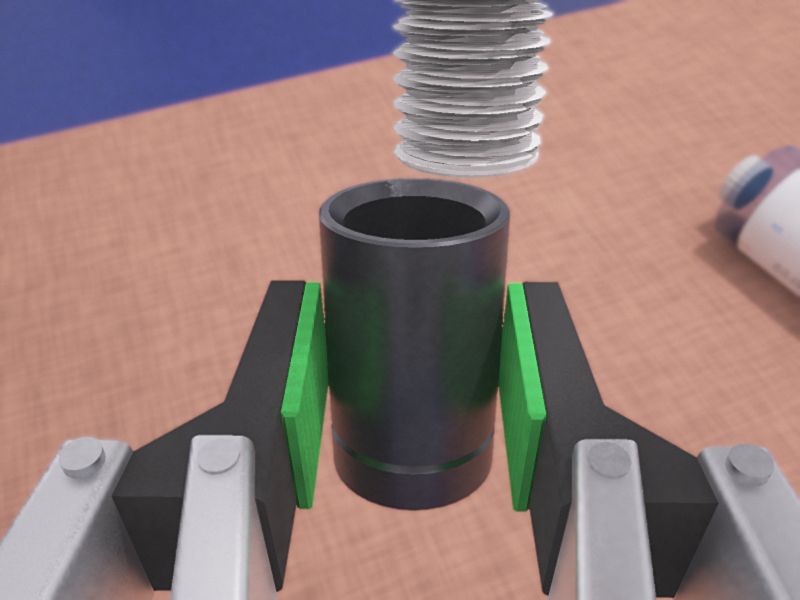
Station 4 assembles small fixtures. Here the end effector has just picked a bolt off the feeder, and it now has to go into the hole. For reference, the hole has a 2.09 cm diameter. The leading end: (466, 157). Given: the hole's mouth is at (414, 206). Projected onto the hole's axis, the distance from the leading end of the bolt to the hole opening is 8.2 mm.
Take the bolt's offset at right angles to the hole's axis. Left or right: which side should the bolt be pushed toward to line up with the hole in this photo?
left
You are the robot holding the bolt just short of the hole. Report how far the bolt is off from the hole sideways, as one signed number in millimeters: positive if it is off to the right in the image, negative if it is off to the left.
+7.1 mm
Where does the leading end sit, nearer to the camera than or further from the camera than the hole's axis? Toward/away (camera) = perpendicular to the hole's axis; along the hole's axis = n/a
Nearer
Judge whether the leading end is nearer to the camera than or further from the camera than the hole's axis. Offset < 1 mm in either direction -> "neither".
Nearer
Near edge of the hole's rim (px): (411, 234)
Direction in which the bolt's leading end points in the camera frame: [0.00, 0.89, 0.46]
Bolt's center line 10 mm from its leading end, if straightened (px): (469, 81)
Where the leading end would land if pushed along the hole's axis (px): (463, 213)
